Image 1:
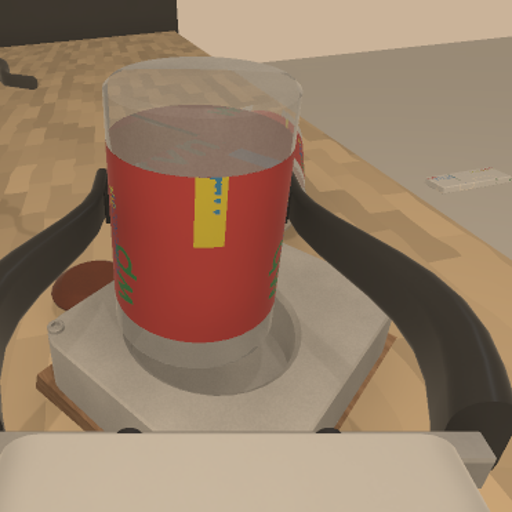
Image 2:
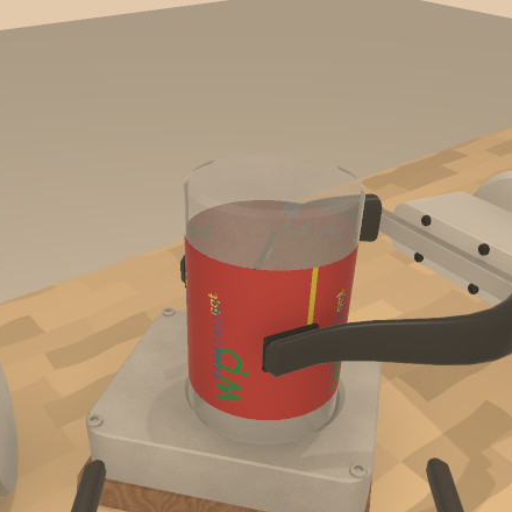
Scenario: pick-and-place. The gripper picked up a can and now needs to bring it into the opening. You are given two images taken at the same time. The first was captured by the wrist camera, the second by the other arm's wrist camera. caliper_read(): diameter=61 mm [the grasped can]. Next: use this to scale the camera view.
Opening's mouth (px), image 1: (210, 319)
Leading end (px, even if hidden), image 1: (193, 310)
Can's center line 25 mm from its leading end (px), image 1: (195, 259)
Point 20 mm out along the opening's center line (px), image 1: (212, 278)
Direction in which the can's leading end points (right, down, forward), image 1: [0.00, 0.89, 0.46]
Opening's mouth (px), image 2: (265, 386)
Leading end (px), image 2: (262, 397)
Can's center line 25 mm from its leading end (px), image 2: (264, 348)
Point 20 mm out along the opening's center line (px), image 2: (267, 347)
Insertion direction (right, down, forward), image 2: [-0.03, 0.84, 0.55]
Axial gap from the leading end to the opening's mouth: 0.1 mm
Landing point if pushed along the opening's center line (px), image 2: (262, 397)
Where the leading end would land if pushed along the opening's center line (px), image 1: (193, 310)
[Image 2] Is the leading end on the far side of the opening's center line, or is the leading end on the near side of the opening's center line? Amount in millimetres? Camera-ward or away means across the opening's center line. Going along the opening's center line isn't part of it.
Near side, 8.0 mm
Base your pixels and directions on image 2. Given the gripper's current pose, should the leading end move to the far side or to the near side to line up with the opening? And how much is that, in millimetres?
Far side, 8.0 mm
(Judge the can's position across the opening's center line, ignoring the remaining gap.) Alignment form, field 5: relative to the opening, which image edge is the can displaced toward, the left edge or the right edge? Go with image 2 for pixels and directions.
Left edge
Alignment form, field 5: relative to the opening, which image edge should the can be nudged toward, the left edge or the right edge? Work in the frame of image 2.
Right edge
